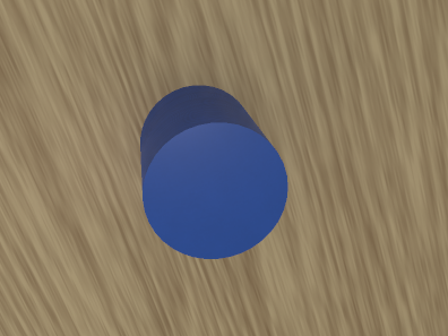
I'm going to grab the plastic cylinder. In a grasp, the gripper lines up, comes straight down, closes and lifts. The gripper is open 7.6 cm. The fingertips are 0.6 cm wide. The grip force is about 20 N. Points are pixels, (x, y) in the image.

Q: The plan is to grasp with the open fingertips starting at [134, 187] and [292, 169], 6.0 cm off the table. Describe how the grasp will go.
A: It's held firmly, and lifts cleanly.
